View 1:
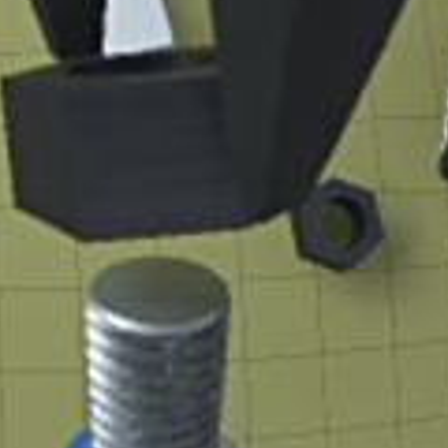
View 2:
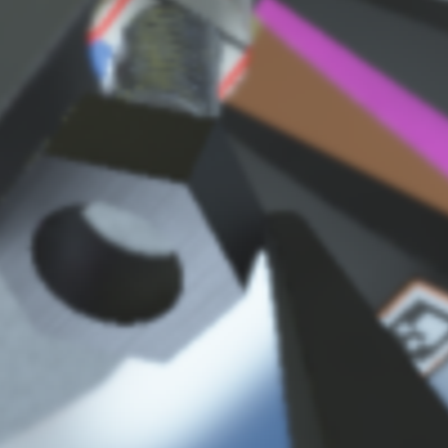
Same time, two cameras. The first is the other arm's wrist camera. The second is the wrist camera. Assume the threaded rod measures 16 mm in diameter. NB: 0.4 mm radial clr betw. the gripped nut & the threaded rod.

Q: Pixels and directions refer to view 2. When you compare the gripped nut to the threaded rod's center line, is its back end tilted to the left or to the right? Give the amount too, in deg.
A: Left, 11°
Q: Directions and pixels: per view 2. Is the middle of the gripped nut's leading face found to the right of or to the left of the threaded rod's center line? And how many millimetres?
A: 0 mm
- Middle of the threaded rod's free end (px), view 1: (158, 288)
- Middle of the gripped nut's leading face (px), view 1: (160, 198)
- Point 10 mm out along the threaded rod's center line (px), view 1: (160, 203)
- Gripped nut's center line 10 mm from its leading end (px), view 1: (152, 99)
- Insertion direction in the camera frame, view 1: [0.00, 0.93, 0.37]
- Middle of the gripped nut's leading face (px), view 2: (144, 196)
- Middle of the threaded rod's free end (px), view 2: (152, 145)
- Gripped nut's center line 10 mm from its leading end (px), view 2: (116, 247)
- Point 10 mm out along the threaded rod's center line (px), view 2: (143, 192)
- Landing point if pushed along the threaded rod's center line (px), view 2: (153, 146)
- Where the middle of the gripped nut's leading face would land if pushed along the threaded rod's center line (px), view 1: (158, 289)
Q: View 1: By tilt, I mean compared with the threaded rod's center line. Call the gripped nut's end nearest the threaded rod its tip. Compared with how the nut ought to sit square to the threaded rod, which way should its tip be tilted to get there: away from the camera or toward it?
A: Away from the camera
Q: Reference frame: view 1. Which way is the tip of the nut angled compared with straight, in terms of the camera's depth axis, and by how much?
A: Toward the camera, 9°
